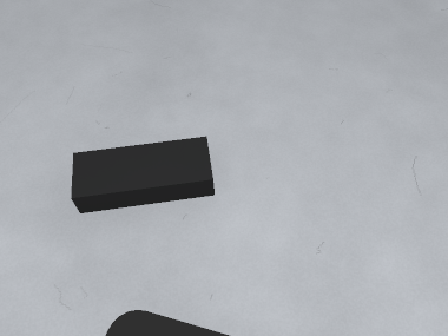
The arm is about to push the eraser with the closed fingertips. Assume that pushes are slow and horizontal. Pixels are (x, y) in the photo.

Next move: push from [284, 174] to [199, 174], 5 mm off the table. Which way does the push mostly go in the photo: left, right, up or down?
left

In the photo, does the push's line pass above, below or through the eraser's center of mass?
Through it

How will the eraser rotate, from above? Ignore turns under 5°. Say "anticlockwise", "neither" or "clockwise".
neither
